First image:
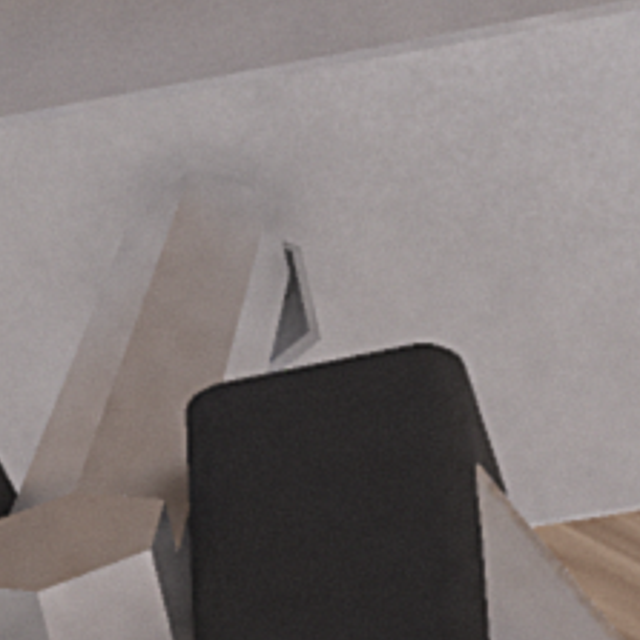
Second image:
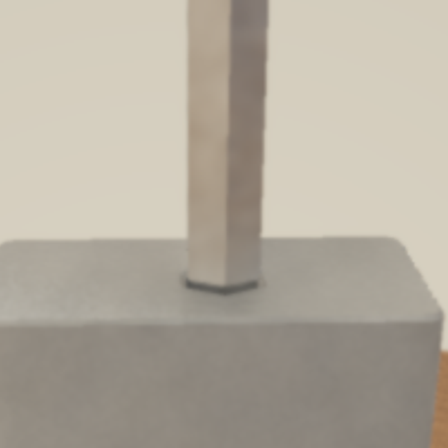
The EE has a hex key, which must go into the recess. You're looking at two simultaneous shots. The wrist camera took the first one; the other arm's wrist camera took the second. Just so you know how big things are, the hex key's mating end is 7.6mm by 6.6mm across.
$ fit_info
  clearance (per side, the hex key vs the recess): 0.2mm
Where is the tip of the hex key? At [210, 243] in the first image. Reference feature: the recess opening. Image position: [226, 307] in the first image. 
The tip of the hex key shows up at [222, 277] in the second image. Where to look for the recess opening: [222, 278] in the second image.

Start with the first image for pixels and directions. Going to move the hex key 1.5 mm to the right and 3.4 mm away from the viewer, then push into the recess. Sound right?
Yes. It's already straight, so go ahead.
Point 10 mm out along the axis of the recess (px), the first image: [205, 387]
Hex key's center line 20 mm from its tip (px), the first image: [159, 406]
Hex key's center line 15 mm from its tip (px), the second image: [225, 111]
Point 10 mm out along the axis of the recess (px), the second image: [224, 174]
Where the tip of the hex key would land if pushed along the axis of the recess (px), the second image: [222, 291]
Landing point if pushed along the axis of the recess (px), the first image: [213, 233]
